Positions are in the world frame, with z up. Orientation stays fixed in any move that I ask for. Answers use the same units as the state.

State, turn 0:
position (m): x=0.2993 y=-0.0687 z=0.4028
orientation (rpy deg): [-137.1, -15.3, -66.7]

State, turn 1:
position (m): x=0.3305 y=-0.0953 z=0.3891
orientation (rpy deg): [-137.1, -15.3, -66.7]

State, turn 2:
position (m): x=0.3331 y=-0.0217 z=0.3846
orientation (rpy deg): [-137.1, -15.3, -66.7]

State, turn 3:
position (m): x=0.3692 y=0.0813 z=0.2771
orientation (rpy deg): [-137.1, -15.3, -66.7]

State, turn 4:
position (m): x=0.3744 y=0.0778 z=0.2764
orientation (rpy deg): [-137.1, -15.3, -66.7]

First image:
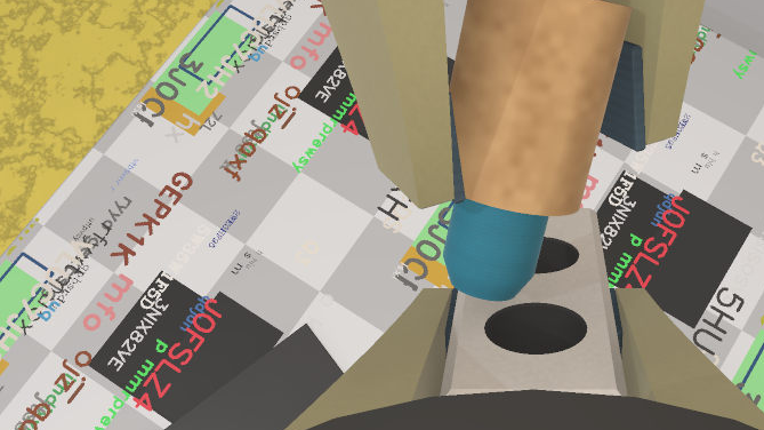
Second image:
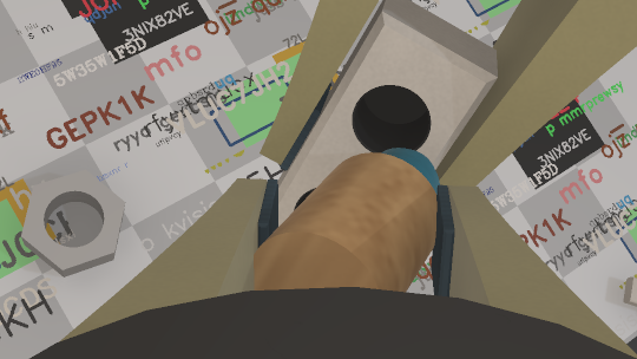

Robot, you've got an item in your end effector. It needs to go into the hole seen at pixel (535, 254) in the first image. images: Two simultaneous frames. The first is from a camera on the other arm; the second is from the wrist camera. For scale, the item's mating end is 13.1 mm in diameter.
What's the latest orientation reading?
[-137.1, -15.3, -66.7]
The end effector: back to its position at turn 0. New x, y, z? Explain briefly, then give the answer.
Now at x=0.3744 y=0.0778 z=0.2764
Move by x=-0.0751 y=-0.1465 z=0.1264
x: 0.3744 - 0.0751 = 0.2993
y: 0.0778 - 0.1465 = -0.0687
z: 0.2764 + 0.1264 = 0.4028
Answer: x=0.2993 y=-0.0687 z=0.4028
